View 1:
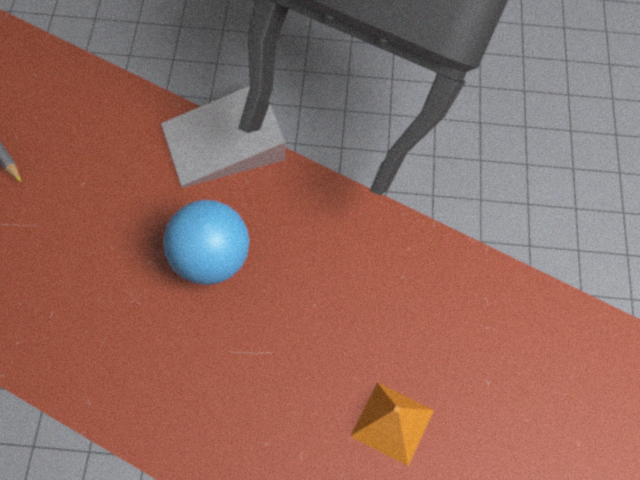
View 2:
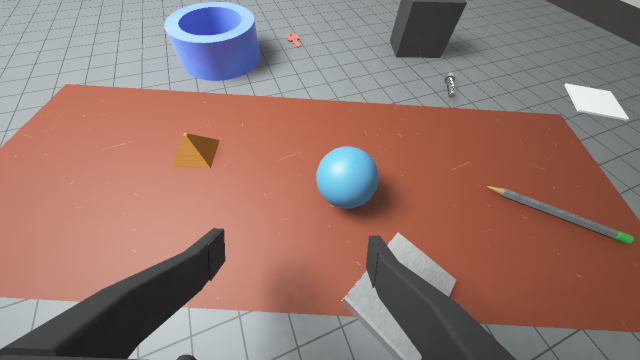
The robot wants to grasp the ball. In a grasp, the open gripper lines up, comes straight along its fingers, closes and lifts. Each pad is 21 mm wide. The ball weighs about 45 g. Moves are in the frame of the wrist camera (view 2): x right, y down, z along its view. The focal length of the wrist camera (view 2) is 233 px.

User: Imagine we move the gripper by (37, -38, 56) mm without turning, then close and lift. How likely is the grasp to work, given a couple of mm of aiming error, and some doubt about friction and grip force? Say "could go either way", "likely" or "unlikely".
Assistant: likely

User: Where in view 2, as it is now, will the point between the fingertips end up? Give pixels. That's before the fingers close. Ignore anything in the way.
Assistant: (348, 183)
